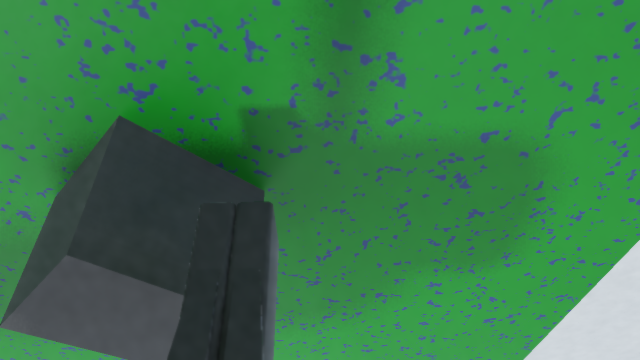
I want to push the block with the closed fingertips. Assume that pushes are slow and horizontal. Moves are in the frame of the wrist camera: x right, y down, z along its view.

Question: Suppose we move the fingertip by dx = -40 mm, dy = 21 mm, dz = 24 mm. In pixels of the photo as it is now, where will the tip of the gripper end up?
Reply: (111, 292)

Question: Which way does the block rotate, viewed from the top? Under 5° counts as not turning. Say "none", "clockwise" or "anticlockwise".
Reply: anticlockwise

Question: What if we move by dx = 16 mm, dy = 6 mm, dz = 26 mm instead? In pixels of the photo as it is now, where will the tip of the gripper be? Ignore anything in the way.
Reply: (312, 238)

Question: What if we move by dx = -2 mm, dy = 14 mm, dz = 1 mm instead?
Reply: (232, 285)

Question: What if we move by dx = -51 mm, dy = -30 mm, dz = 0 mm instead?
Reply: (22, 95)

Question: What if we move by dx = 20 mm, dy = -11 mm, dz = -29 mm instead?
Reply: (332, 178)
